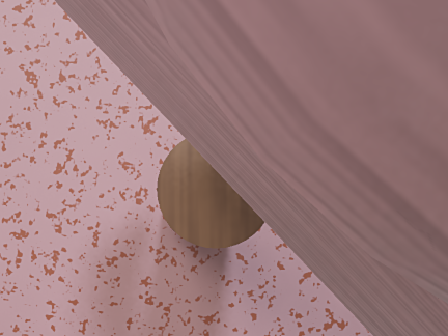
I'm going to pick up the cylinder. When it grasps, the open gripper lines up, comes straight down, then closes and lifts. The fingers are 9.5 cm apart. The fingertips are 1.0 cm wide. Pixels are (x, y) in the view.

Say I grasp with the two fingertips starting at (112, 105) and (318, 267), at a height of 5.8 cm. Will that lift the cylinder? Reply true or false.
true
